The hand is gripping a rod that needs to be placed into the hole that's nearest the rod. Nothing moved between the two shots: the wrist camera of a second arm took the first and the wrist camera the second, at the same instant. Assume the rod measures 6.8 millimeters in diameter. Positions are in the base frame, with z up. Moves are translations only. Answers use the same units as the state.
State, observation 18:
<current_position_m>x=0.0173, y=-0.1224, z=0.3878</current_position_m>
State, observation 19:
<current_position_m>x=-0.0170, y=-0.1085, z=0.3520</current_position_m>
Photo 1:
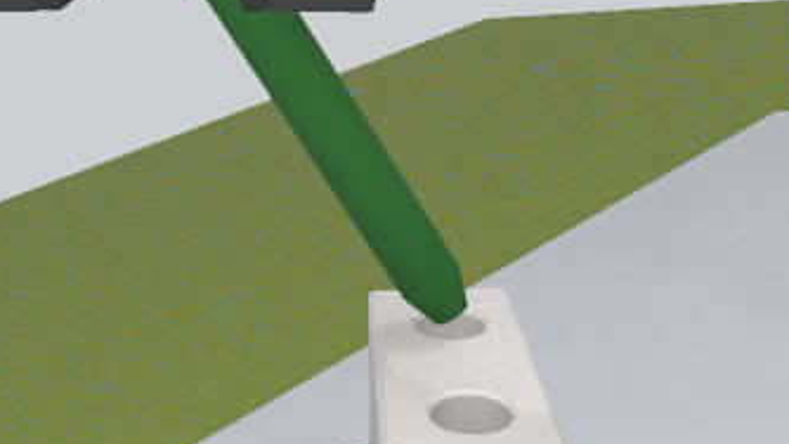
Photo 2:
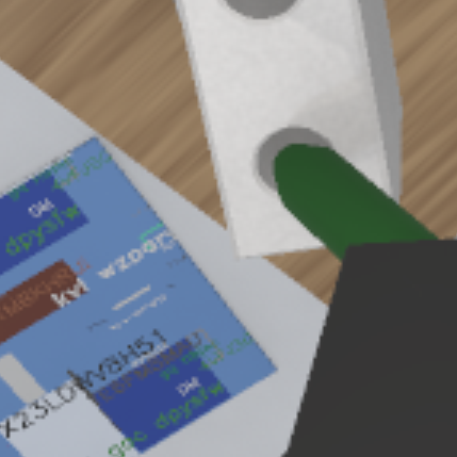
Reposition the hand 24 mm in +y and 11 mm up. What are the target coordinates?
x=-0.0170, y=-0.0845, z=0.3630
